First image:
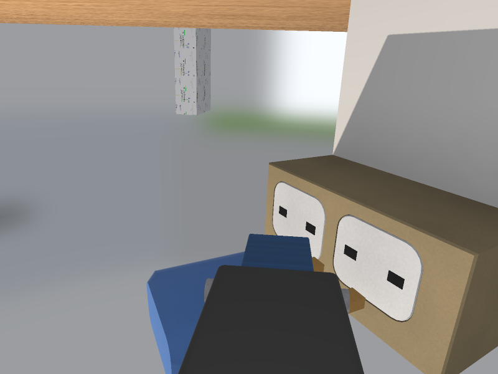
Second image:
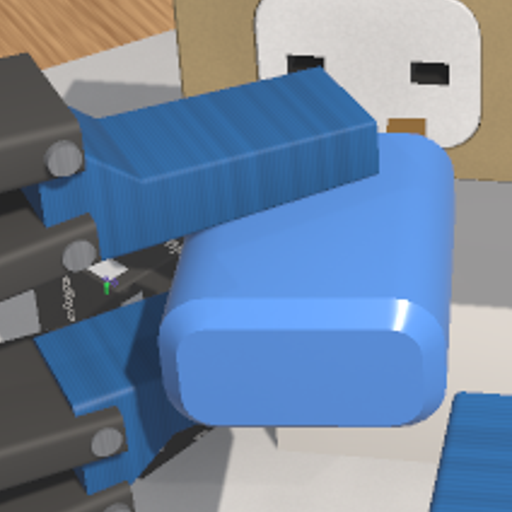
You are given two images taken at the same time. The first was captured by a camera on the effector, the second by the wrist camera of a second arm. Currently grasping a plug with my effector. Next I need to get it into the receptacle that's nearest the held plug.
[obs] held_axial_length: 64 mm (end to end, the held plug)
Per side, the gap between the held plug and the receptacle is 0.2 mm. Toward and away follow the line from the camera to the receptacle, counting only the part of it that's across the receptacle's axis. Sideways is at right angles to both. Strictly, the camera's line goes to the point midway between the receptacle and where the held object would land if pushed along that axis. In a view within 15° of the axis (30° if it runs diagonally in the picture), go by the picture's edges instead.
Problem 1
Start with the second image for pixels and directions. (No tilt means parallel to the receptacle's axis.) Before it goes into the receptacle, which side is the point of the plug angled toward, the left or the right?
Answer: It's angled toward the left.

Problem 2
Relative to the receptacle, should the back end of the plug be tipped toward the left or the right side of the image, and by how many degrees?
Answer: Toward the left side, 5 degrees

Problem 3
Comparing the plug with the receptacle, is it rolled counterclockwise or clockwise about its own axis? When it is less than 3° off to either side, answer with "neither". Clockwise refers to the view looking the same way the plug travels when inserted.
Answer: neither

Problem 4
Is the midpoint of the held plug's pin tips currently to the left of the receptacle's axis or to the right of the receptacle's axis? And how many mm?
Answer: 1.2 mm left

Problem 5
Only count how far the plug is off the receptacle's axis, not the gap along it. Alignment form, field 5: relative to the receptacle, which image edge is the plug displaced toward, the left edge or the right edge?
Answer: Left edge

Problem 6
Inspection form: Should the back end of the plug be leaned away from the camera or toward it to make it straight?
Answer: The back end should be leaned 3° away from the camera.

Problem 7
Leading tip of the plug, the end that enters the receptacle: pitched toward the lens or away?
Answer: Away

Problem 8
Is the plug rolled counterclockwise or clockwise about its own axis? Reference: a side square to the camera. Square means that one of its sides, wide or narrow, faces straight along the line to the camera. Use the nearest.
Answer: counterclockwise
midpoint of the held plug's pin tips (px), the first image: (338, 279)
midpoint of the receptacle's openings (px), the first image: (371, 265)
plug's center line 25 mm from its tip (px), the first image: (277, 297)
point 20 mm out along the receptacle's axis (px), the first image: (333, 278)
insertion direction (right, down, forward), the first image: [0.86, -0.14, 0.50]
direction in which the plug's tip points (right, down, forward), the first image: [0.91, -0.12, 0.41]
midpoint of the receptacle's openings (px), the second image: (367, 70)
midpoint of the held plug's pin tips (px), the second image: (341, 127)
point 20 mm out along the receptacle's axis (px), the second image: (347, 131)
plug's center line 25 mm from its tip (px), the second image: (327, 213)
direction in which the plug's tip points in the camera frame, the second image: [0.03, -0.47, 0.88]
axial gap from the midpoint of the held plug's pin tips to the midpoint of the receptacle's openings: 18.9 mm
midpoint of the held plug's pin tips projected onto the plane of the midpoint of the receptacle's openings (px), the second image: (360, 69)
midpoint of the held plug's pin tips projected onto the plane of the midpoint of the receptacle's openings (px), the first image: (373, 266)
